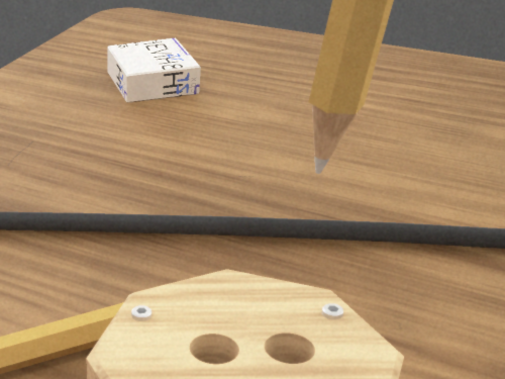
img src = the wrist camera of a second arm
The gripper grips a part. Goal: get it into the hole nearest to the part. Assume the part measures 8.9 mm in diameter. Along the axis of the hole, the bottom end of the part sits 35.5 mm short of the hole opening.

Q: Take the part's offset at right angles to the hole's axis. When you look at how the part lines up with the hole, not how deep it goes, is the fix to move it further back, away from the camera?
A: No

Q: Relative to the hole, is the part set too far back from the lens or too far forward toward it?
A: Too far back from the lens, 3.5 mm.

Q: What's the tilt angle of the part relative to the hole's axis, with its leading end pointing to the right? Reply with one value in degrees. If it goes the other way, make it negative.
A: -4.6

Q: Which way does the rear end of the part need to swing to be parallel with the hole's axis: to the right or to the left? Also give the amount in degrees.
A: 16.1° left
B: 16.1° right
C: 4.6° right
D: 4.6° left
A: D

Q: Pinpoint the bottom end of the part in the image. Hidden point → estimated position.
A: (318, 172)

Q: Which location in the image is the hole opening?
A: (289, 348)

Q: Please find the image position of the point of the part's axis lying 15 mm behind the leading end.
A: (340, 87)

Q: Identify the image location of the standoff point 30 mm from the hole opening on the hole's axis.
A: (312, 211)

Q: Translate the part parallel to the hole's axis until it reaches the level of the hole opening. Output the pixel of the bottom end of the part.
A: (290, 337)
